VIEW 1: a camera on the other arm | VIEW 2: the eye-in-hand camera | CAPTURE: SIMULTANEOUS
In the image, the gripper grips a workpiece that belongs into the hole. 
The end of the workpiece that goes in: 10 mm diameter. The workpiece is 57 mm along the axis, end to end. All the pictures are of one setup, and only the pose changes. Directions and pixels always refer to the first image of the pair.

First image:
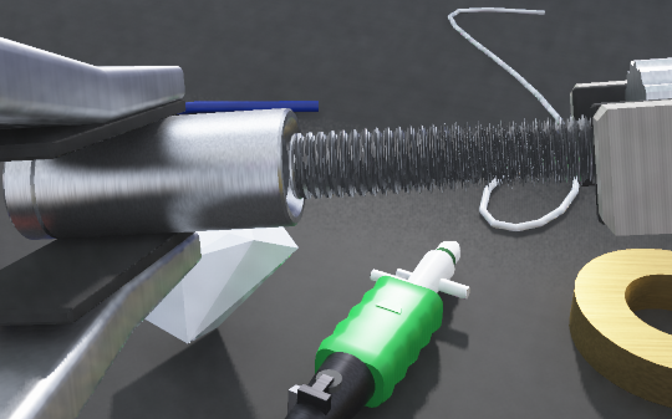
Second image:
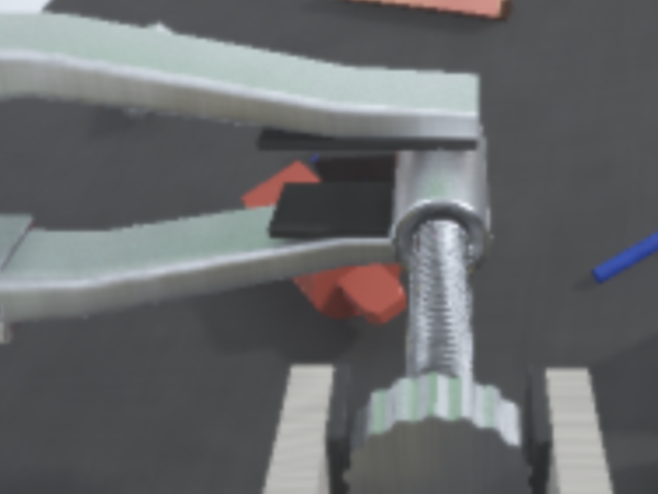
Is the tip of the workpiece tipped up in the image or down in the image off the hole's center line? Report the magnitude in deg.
0°

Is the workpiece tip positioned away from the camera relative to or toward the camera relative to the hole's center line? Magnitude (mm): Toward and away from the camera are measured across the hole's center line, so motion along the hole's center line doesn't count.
0 mm
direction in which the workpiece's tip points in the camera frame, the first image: [-0.99, 0.07, 0.11]
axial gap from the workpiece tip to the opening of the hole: 0 mm

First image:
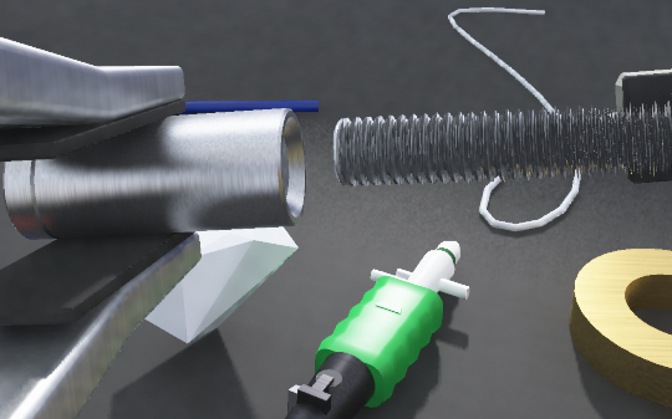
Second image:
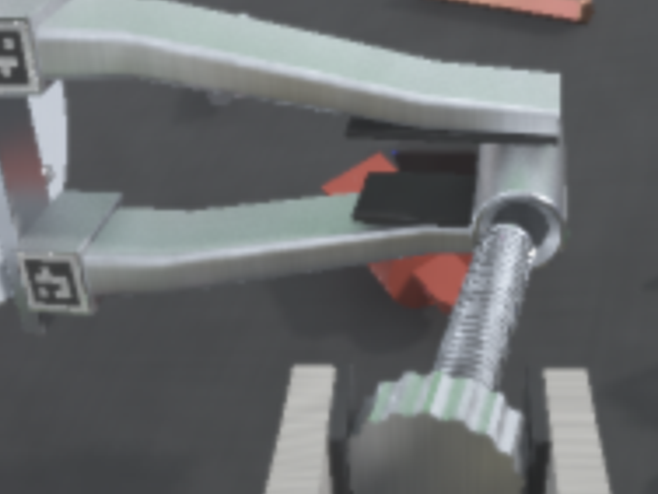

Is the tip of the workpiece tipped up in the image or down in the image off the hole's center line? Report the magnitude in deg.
up, 1°

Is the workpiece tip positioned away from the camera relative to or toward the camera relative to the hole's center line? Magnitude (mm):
toward, 2 mm
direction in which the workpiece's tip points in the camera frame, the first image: [-0.97, 0.06, 0.24]
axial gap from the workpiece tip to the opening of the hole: 8 mm

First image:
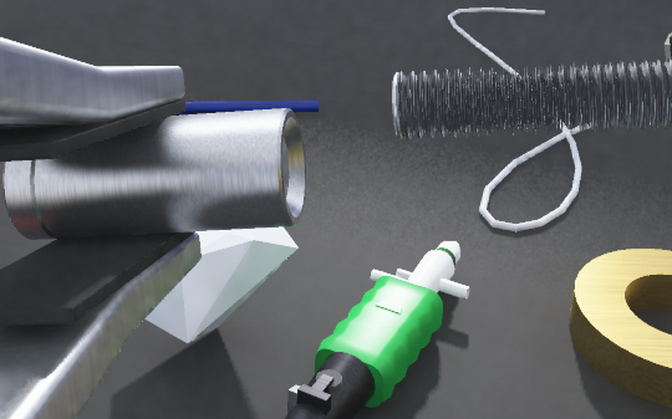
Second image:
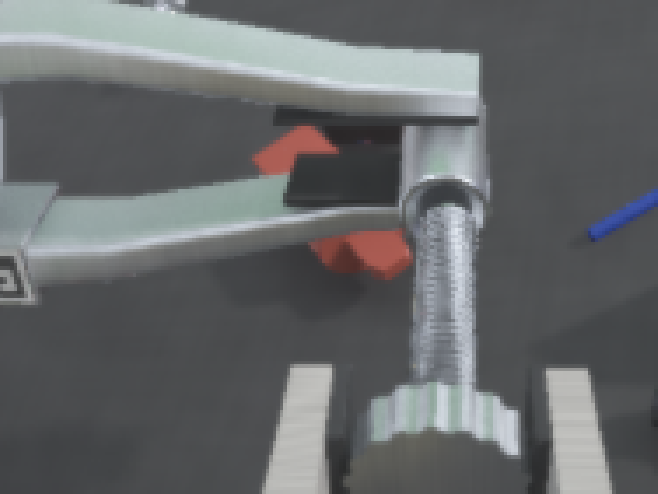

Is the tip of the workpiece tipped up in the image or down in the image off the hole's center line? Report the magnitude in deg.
up, 1°
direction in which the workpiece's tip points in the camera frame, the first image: [-0.99, 0.05, 0.13]
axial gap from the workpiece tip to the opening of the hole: 16 mm

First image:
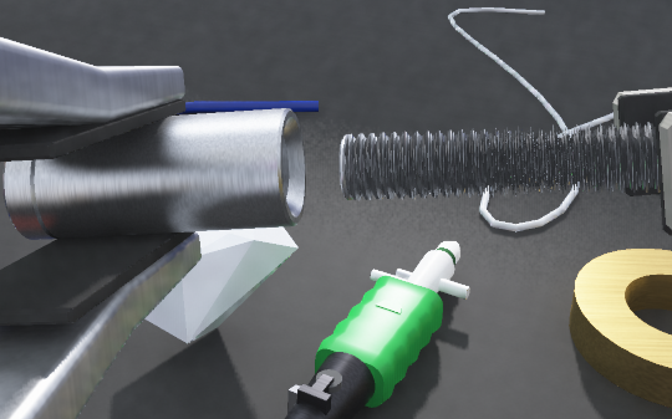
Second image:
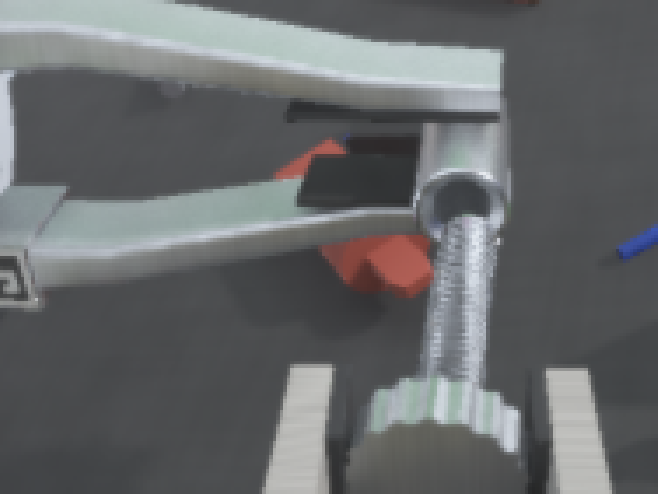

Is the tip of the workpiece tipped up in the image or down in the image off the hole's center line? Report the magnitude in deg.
up, 1°

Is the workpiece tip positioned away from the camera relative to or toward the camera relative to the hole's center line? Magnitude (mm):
away, 2 mm
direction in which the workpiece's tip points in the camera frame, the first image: [-0.99, 0.05, 0.16]
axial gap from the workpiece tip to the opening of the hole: 7 mm

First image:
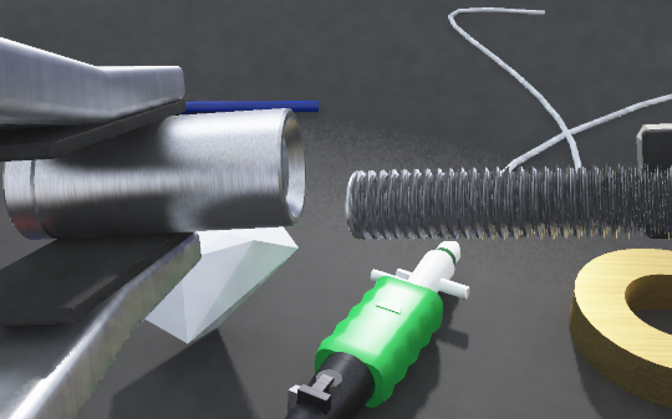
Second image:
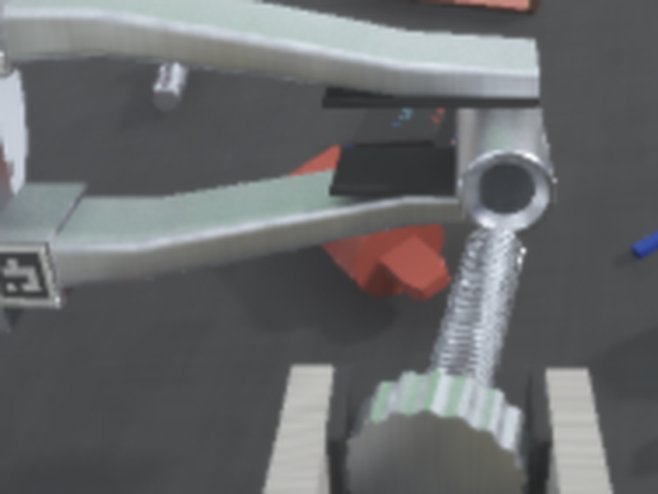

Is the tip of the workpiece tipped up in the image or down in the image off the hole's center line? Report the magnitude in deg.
up, 2°

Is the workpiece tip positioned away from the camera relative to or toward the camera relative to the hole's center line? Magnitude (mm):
toward, 1 mm
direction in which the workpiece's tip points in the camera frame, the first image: [-0.96, 0.05, 0.28]
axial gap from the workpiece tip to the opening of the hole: 9 mm

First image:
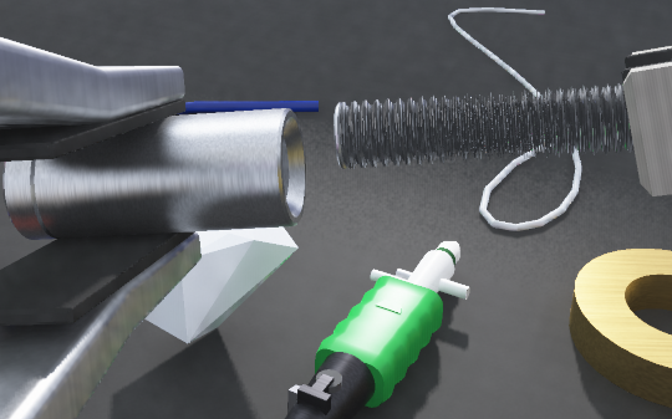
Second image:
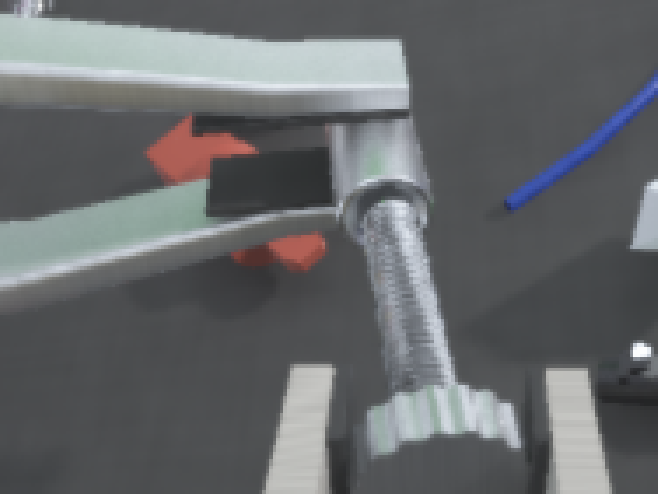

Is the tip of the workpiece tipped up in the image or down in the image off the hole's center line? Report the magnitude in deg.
0°

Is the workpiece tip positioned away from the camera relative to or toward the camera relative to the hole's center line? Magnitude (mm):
0 mm
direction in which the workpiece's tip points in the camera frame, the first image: [-0.99, 0.07, 0.11]
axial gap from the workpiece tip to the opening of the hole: 7 mm
